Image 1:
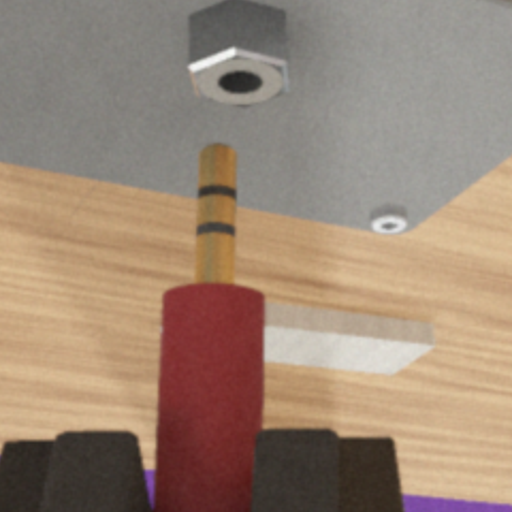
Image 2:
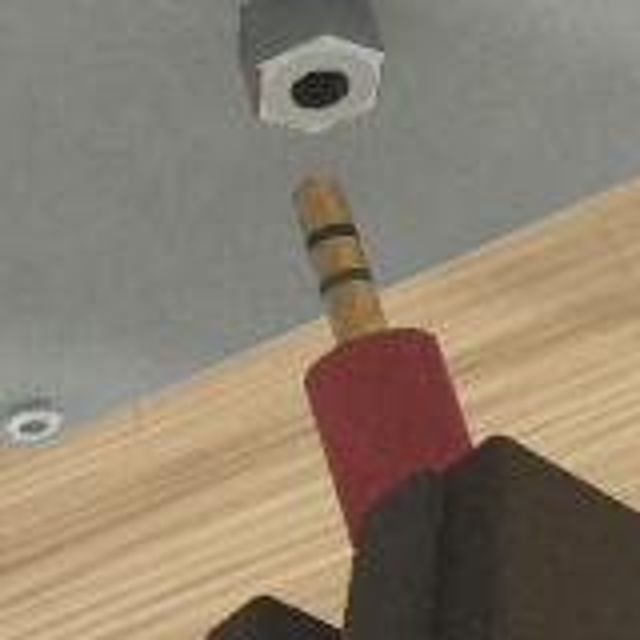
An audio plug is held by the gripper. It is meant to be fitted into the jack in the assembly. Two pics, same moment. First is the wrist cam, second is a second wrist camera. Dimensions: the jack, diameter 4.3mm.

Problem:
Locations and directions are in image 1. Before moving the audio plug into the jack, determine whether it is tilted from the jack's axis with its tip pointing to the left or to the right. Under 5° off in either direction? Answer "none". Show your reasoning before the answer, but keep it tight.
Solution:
Tip at (218, 148)
30 mm back along its center line: (208, 486)
If it were straight, that would be at (218, 479)
The difference has a component of 10.9 px to the left
At about 12.47 px/mm, that's 10.9 / 12.47 = 0.9 mm
Its back end leans asin(0.9 / 30) = 2° that way, so its tip points to the right
Answer: none
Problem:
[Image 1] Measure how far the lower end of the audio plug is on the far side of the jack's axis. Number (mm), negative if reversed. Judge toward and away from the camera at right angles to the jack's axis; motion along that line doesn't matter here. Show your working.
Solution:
Image 1: tip at (218, 148), jack at (240, 82)
Image 2: tip at (314, 186), jack at (320, 89)
Let g be the gap along the axis, d the offset away from image 1's camera, and s the offset to the right in image 1
s ≈ -2.0 mm
In image 1 it looks 6.0 mm out along the axis: 0.85 g + 0.53 d + 0.01 s = 6.0
In image 2 it looks -2.1 mm across the axis (right is positive): 0.64 d + 0.77 s = -2.1
Solving: g = 7.6 mm, d = -0.9 mm
Answer: -0.9
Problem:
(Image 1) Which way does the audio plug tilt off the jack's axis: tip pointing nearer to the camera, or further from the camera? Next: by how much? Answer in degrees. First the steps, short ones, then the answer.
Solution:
If it were straight, the audio plug would be seen about 61° from end-on
It's seen about 67° from end-on
Its back end leans 67 - 61 = 6° further from the camera, so its tip points nearer to the camera
Answer: Nearer, 6°
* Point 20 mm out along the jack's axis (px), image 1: (242, 278)
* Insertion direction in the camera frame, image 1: [-0.05, -0.88, 0.46]
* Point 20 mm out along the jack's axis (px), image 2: (385, 322)
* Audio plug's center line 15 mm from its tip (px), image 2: (376, 378)
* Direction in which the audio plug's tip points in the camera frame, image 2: [-0.35, -0.81, 0.47]
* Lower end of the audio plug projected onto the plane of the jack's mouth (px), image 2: (292, 102)
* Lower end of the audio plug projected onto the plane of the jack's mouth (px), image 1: (218, 77)
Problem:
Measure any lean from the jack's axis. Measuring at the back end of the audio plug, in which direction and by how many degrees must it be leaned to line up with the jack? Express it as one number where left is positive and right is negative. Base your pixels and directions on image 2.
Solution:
+2°
